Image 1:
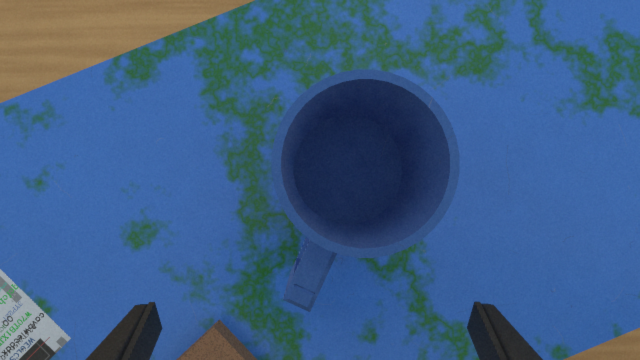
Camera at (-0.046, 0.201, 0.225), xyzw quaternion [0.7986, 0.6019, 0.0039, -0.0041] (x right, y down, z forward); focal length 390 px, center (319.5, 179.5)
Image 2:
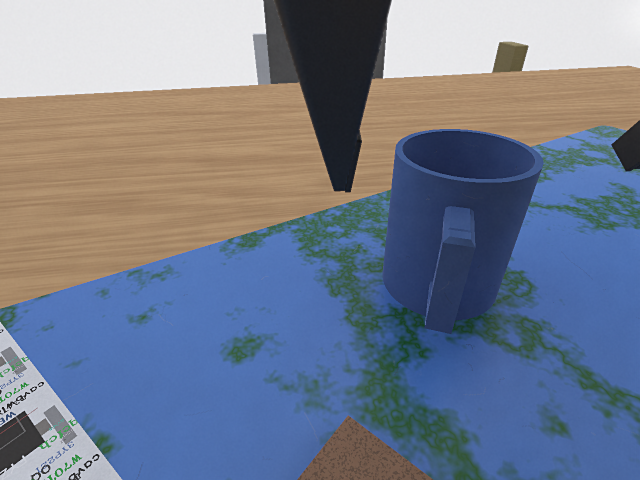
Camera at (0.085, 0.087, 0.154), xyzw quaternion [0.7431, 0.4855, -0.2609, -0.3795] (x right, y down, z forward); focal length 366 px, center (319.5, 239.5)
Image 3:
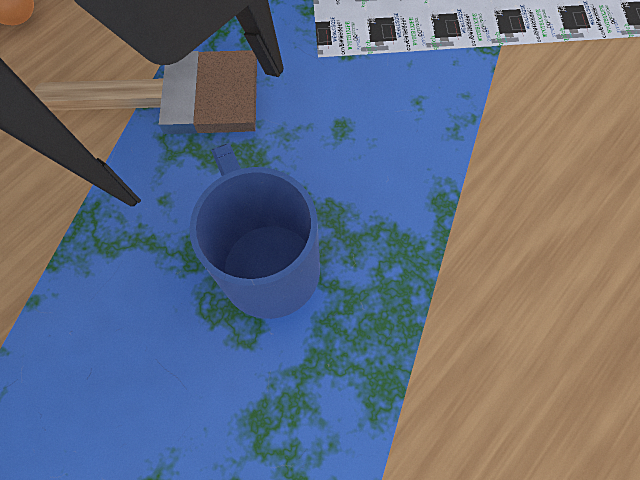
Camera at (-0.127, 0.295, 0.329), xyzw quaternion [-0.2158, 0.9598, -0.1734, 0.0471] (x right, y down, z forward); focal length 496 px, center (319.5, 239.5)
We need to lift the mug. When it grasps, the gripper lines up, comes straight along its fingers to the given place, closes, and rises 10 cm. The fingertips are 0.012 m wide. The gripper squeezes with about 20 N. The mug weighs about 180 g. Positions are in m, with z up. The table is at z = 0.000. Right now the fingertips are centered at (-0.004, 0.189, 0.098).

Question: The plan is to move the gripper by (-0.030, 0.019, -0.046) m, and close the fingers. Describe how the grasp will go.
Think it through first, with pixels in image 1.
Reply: Open fingertips: (224, 201) and (452, 201)
Their height above the table: 0.052 m
Way in: clear.
The fingers overlap it by 0.037 m from their tips.
Width at the pads: 0.063 m
Once gripped, the pads press on it about 20° from head-on.
Weight: about 180 g
Center of mass: (347, 179)
The pads can hold that.
Answer: It's held firmly, and lifts cleanly.

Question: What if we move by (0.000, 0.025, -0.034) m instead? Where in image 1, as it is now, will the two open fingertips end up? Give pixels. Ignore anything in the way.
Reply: (251, 269) and (495, 269)
